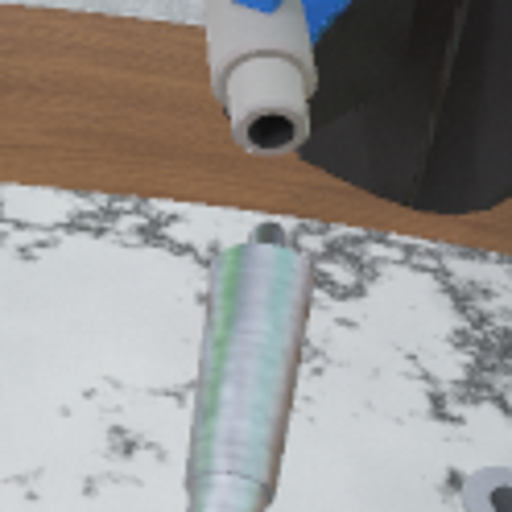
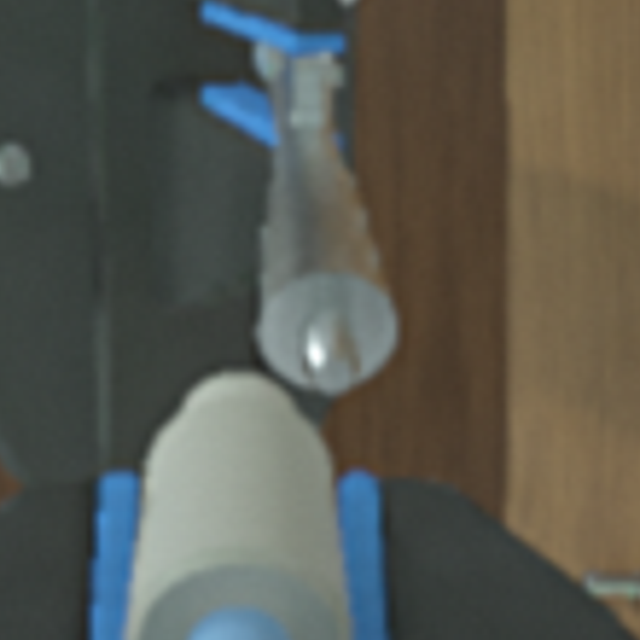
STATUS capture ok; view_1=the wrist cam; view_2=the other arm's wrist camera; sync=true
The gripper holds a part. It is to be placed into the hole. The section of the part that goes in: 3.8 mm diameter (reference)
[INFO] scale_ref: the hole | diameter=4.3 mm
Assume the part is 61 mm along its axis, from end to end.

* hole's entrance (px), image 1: x=271, y=131
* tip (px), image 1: x=269, y=230
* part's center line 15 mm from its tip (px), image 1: x=249, y=365
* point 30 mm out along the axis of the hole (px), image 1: x=305, y=418
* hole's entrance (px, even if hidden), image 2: x=239, y=425
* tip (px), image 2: x=333, y=376
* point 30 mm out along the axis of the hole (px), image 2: x=239, y=270
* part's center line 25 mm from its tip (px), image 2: x=313, y=204
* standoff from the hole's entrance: 6.8 mm
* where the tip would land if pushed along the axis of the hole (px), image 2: x=340, y=419
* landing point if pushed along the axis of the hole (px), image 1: x=262, y=176
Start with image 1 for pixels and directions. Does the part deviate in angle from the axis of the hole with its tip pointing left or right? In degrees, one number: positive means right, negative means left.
+11
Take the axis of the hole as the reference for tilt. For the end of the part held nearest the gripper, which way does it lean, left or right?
left
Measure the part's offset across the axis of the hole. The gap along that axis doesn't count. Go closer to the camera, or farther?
Closer.
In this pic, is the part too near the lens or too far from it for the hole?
Too far
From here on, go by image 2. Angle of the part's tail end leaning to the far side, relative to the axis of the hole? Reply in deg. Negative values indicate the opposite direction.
-11
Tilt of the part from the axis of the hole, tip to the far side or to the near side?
far side
